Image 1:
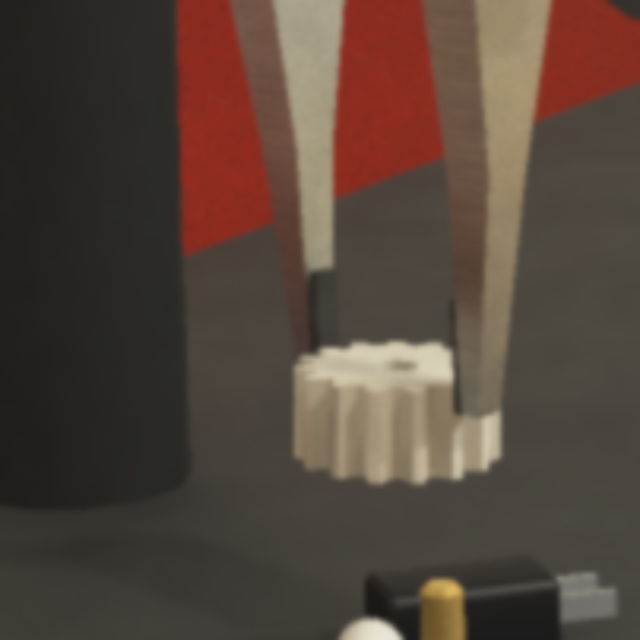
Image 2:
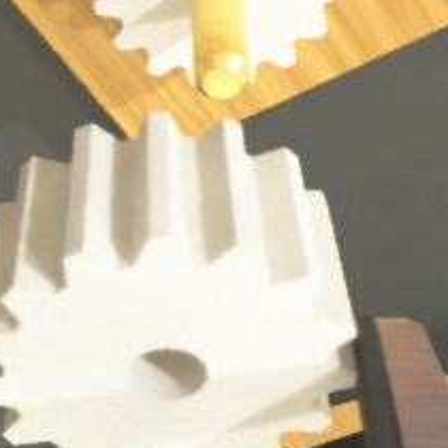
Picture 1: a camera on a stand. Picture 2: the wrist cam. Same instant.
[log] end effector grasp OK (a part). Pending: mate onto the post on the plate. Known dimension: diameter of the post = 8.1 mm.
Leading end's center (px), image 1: (396, 454)
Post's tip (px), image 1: (441, 583)
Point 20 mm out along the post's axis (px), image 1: (438, 482)
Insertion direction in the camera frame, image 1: [0.04, 0.99, 0.14]
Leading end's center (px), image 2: (162, 241)
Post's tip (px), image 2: (222, 83)
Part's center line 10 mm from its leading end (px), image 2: (164, 312)
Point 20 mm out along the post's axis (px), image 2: (229, 190)
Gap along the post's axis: 25 mm
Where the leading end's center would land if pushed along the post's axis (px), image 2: (164, 102)
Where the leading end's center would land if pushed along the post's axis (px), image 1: (400, 578)
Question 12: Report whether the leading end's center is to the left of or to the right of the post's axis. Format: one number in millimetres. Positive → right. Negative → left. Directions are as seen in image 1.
-8
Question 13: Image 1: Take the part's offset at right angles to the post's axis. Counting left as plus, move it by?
-8 mm
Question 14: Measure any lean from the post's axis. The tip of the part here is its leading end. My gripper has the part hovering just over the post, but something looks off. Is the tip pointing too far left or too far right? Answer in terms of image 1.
Too far left.
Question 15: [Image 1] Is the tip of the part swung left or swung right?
It's swung left.
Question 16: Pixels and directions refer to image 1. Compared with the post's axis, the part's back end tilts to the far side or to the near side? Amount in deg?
0.9 degrees to the near side
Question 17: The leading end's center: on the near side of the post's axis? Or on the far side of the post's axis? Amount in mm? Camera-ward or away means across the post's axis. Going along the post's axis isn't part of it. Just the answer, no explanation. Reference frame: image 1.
4 mm to the far side
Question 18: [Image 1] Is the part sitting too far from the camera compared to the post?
Yes
